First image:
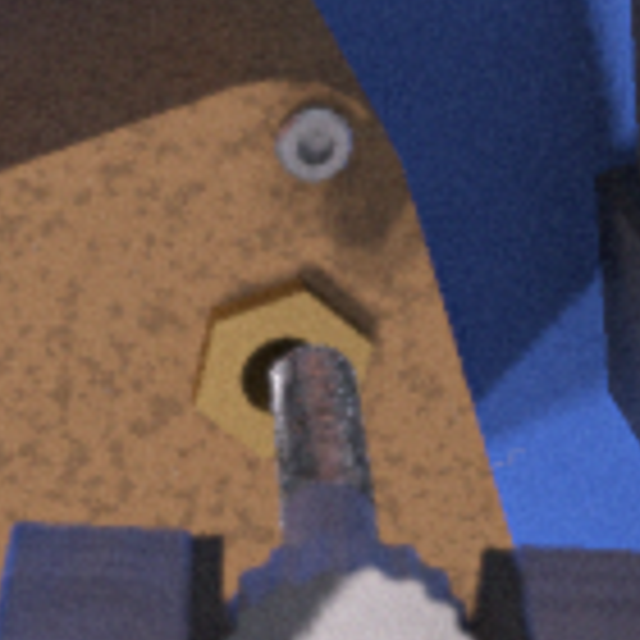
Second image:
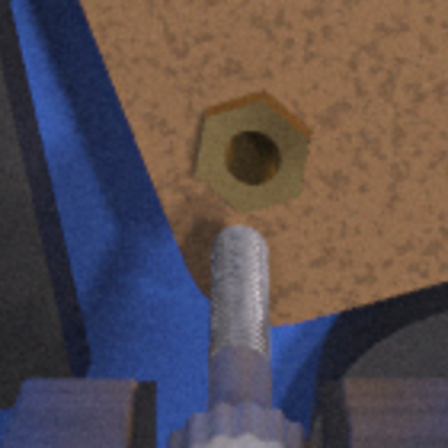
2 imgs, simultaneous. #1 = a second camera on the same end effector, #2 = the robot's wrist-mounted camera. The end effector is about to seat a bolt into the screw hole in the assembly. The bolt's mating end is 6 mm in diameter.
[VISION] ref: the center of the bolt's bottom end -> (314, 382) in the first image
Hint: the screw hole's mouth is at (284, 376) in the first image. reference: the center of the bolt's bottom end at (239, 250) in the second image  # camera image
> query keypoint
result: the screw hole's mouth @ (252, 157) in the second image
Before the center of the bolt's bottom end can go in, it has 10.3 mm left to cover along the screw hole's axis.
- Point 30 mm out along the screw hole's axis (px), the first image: (361, 592)
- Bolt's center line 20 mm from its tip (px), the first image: (329, 526)
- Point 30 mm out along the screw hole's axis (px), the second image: (213, 323)
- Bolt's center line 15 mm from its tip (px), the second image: (239, 341)
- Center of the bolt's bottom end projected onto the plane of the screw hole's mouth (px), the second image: (251, 197)
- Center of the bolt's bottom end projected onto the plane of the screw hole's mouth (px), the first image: (290, 318)
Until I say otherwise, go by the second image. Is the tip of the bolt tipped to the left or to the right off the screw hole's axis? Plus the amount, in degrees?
Left, 7°
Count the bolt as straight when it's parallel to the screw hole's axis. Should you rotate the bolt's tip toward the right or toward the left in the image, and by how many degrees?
Toward the right, 7°
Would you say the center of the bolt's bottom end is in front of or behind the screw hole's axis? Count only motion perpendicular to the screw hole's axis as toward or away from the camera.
Behind
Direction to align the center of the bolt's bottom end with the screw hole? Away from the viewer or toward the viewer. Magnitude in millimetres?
Toward, 5 mm
